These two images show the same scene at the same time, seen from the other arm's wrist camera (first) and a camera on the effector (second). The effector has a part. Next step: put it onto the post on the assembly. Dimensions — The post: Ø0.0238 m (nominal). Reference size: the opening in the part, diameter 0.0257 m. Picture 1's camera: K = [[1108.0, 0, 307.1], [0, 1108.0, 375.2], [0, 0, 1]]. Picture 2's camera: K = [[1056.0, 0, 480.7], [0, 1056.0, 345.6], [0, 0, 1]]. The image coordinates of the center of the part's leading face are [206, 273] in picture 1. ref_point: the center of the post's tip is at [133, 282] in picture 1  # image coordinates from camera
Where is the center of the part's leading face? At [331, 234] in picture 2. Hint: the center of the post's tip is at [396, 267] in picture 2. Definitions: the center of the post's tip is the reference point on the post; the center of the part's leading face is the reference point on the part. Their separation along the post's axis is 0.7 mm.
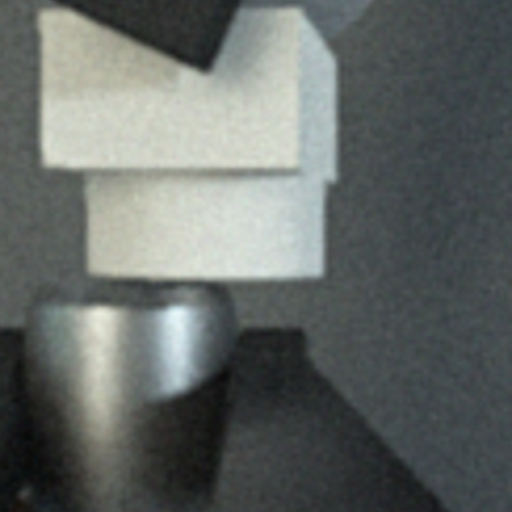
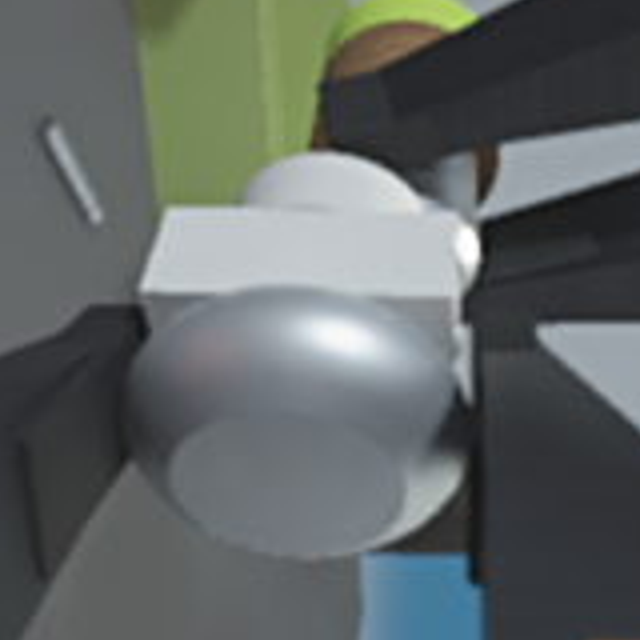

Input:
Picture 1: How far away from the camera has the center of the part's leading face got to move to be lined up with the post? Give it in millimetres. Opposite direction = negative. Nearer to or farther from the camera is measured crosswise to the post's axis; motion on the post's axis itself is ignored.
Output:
-7.1

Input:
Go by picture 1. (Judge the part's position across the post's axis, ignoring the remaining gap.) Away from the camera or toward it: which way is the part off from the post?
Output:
away
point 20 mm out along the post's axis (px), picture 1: [134, 100]
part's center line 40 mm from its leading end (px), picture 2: [295, 453]

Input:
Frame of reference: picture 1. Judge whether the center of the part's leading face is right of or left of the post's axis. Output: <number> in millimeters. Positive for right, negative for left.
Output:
8.5

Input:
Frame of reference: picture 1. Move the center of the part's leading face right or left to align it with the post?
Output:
left
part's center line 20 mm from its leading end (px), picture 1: [206, 103]
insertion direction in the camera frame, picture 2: [-0.01, -0.69, 0.72]
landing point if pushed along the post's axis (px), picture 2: [332, 231]

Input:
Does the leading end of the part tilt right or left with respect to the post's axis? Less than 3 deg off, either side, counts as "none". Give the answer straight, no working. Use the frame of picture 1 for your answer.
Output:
none
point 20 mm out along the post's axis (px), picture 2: [389, 363]
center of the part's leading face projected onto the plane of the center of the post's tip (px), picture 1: [206, 279]

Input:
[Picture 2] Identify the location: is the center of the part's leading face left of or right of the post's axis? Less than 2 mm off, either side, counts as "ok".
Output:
left
